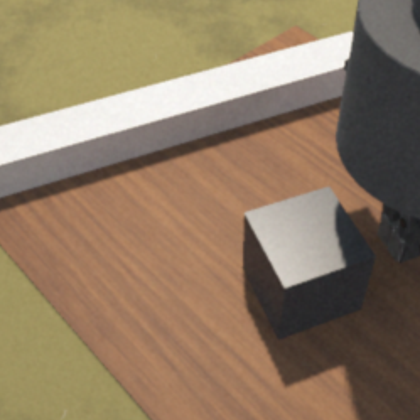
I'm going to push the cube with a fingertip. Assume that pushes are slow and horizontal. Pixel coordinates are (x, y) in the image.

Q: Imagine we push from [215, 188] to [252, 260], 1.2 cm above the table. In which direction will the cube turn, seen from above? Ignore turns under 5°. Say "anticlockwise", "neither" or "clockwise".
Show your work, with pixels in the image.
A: In the image, it goes mostly down.
The center of mass is at [304, 262]. Projected to the push's height, it's at [302, 272].
The push's line passes left of the center of mass.
Pushing down, left of the center of mass, turns it counterclockwise.
Answer: anticlockwise
